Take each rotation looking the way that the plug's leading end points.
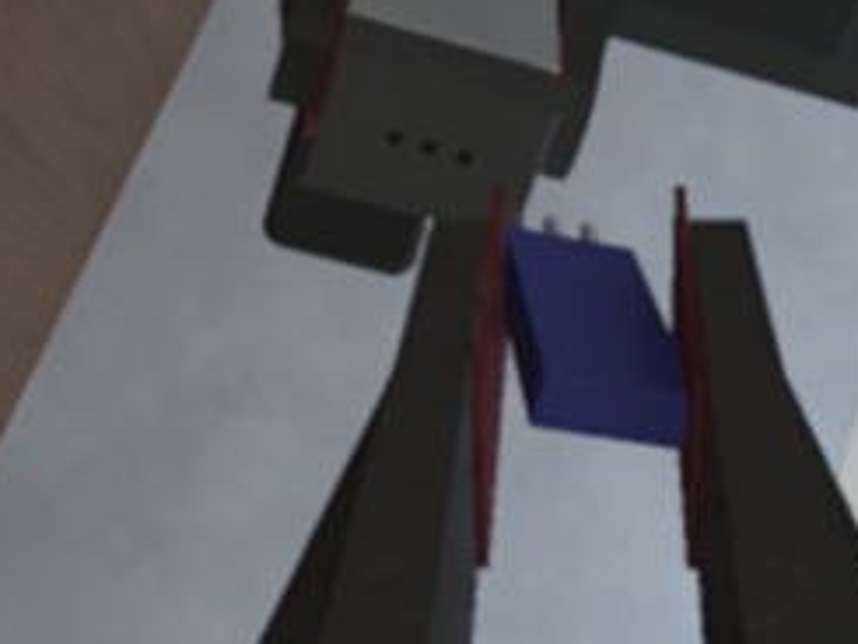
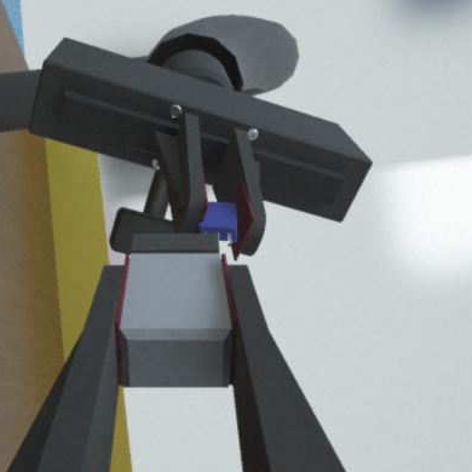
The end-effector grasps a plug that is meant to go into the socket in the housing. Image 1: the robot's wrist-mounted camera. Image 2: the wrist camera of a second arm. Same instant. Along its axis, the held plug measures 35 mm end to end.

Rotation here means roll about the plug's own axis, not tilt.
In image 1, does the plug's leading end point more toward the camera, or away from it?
away
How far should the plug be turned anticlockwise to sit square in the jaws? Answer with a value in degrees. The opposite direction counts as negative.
15
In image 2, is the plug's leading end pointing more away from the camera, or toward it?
toward
